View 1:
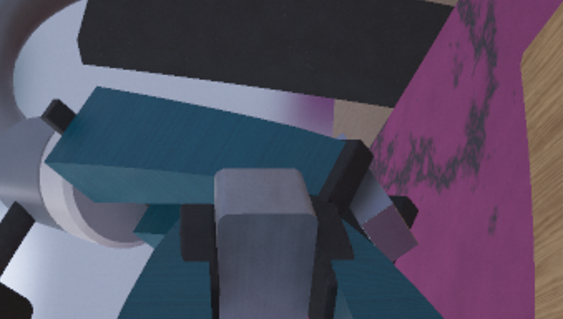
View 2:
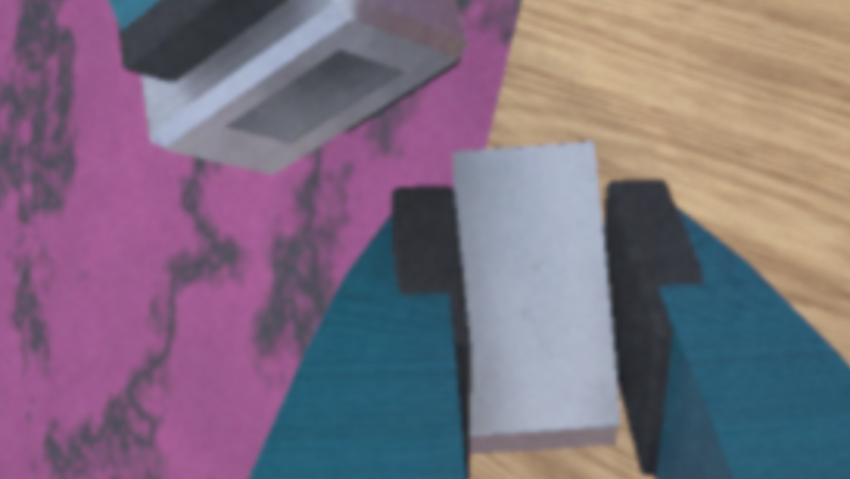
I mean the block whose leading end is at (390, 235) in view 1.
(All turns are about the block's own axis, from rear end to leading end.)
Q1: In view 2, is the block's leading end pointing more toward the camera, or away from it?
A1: Away
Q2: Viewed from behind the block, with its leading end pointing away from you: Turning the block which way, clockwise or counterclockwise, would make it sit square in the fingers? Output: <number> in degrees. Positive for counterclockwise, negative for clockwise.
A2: -6
